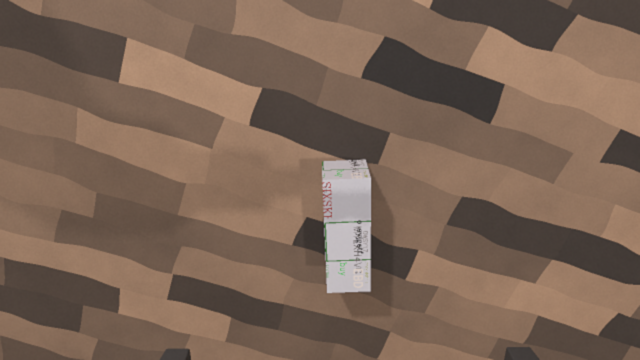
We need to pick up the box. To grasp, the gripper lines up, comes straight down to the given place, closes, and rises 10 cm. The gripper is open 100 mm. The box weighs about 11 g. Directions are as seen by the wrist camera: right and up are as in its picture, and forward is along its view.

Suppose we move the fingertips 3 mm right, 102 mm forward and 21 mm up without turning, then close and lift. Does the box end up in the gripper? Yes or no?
Yes

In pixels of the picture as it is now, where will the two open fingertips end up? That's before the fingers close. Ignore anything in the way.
(250, 246) and (434, 245)

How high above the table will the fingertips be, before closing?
21 mm

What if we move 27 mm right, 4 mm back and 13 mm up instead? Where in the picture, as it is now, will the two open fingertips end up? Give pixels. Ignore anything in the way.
(275, 322) and (596, 321)

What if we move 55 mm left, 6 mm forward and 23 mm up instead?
(31, 283) and (333, 282)

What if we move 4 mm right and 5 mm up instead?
(205, 343) and (518, 341)

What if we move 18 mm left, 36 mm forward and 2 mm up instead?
(172, 321) and (424, 319)

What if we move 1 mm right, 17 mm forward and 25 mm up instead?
(206, 271) and (486, 269)

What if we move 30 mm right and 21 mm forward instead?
(291, 337) and (564, 336)

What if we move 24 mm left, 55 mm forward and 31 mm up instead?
(171, 239) and (399, 239)

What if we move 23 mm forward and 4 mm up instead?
(208, 324) and (479, 322)
